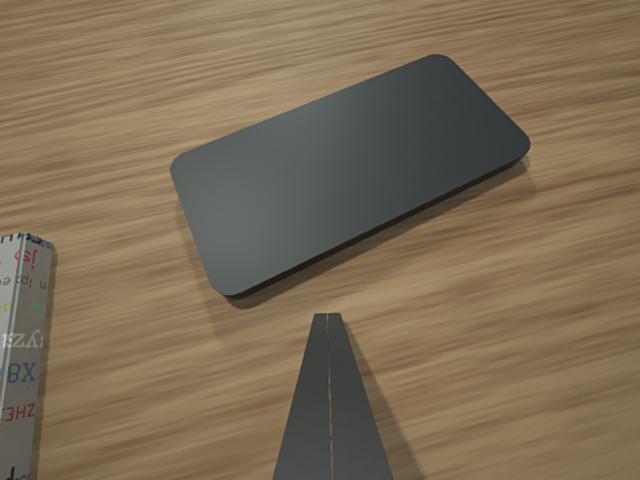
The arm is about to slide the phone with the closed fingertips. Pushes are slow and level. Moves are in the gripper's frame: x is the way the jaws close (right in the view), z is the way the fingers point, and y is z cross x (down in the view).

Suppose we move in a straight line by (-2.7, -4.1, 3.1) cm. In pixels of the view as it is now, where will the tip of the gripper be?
(263, 199)

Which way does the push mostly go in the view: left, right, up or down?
up

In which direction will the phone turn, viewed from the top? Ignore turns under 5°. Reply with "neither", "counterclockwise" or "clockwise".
clockwise
